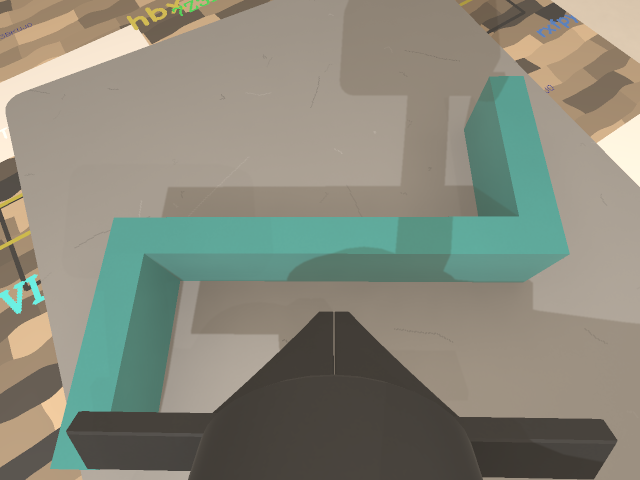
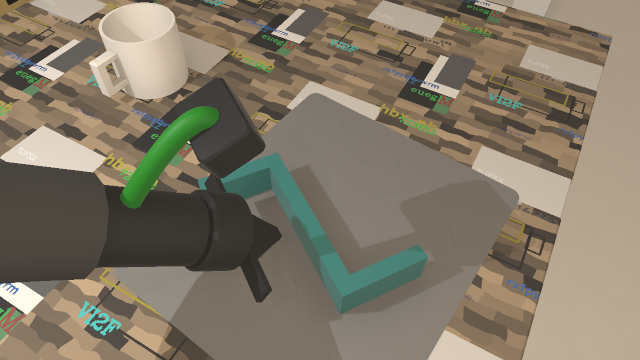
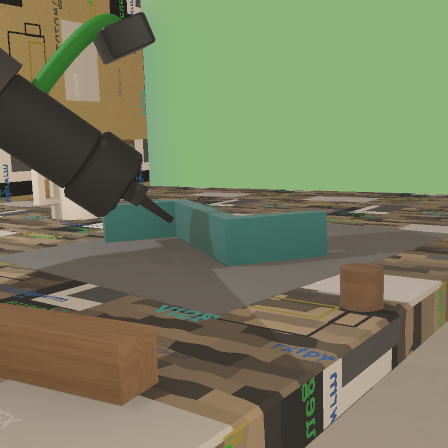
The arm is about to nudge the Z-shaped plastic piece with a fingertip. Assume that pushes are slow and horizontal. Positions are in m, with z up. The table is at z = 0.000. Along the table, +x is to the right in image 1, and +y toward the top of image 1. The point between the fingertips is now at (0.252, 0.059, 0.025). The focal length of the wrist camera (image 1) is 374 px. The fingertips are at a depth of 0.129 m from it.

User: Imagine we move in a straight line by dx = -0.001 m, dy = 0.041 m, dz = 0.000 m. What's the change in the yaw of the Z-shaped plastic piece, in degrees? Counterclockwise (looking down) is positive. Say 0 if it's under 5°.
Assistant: 0

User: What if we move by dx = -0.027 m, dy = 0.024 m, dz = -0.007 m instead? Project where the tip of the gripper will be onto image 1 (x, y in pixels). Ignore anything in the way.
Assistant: (263, 259)

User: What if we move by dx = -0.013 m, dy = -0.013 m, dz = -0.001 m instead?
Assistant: (295, 354)

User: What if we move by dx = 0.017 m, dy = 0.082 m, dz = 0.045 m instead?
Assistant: (384, 30)
